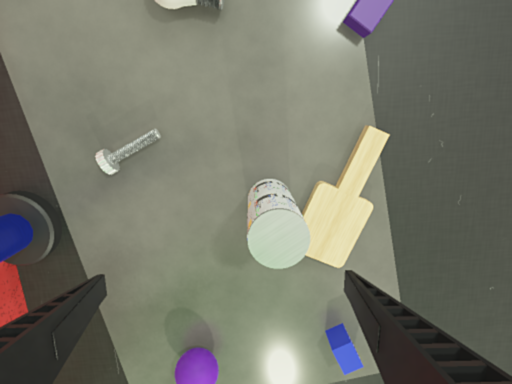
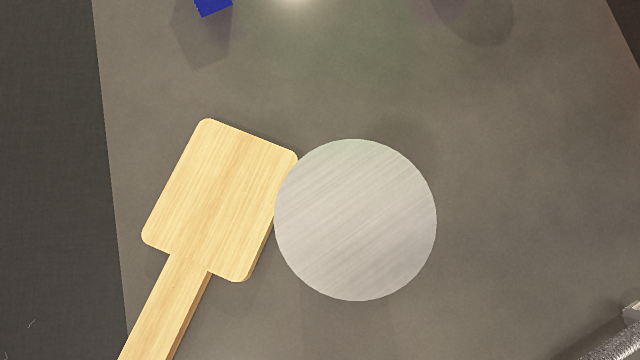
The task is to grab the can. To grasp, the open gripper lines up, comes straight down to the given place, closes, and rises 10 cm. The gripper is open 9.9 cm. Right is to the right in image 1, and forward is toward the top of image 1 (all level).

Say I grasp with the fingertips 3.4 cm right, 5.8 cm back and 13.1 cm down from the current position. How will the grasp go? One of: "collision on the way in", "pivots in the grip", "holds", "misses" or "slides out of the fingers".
misses
